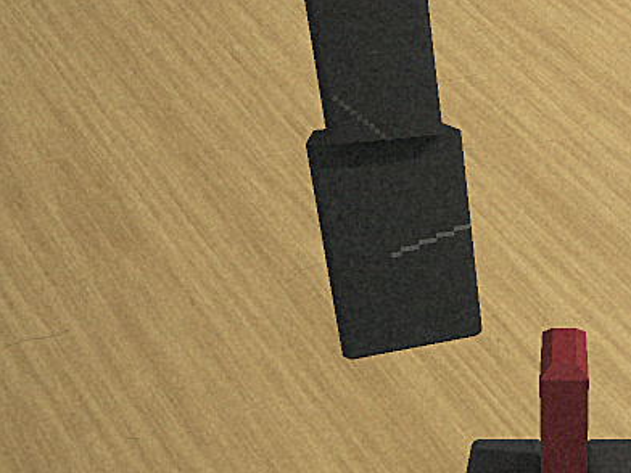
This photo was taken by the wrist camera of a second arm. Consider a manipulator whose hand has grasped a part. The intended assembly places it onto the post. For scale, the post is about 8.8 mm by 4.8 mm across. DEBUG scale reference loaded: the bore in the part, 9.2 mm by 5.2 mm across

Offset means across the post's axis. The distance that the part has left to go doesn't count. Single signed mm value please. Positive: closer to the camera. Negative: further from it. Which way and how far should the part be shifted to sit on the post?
-4.0
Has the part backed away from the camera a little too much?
No
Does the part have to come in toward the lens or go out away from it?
out
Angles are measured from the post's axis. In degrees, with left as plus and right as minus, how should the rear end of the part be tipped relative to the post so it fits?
-2°
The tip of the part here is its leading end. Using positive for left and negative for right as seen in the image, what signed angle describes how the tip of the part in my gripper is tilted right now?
-2°
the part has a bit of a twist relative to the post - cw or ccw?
ccw
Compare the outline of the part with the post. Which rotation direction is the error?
Counterclockwise
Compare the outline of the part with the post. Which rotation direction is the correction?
Clockwise
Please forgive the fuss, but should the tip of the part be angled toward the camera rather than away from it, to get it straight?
No
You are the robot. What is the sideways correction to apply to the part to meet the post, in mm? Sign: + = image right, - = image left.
+14.6 mm
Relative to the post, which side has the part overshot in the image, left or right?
Left
